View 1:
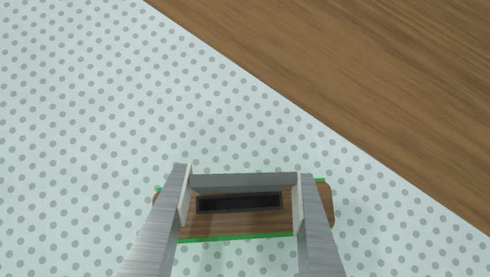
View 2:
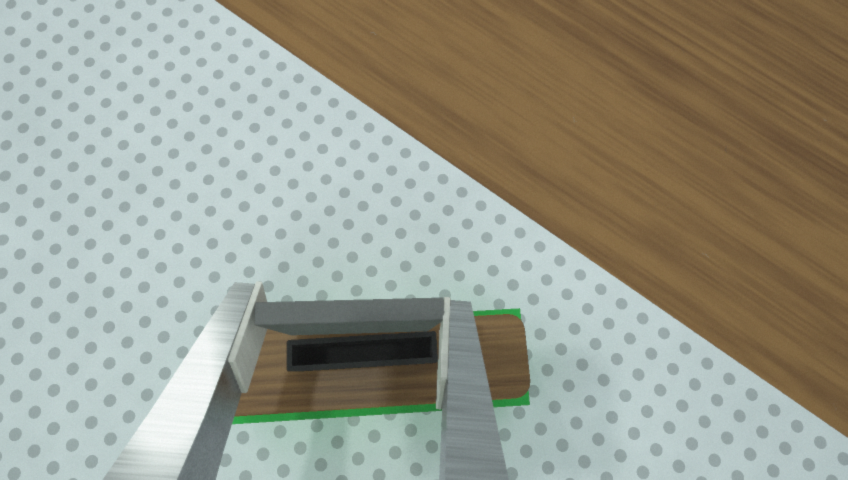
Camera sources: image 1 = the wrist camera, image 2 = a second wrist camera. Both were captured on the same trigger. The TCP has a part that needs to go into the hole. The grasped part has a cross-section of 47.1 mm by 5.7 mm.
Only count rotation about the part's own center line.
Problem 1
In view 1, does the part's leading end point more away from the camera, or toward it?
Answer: away
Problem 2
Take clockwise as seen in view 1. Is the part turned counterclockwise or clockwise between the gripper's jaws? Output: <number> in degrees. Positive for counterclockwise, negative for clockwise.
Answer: 6.6
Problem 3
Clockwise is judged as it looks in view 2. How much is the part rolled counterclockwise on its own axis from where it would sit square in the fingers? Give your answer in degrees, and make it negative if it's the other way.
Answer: 6.6
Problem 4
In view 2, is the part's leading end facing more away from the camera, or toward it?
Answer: away
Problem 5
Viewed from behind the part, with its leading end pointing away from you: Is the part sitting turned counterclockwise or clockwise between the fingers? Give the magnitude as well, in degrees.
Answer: counterclockwise, 6.6°
